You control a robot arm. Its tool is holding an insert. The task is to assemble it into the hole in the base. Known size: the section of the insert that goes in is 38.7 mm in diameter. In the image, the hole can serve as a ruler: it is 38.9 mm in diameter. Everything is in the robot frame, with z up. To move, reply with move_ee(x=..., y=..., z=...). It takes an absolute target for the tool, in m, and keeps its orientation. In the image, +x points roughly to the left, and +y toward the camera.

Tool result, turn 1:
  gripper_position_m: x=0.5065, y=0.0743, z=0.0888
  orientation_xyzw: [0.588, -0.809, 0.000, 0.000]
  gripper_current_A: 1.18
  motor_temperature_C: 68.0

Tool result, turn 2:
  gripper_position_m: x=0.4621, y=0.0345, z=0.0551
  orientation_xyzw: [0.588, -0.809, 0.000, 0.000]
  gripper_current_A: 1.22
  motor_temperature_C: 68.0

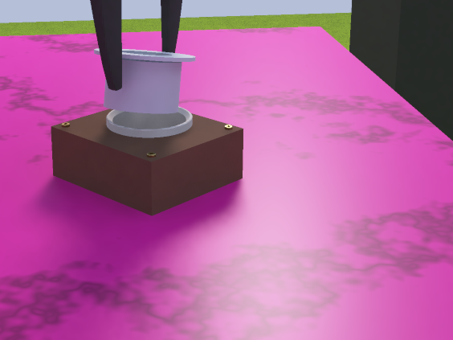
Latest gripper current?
1.22 A
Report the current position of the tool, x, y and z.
x=0.4621, y=0.0345, z=0.0551
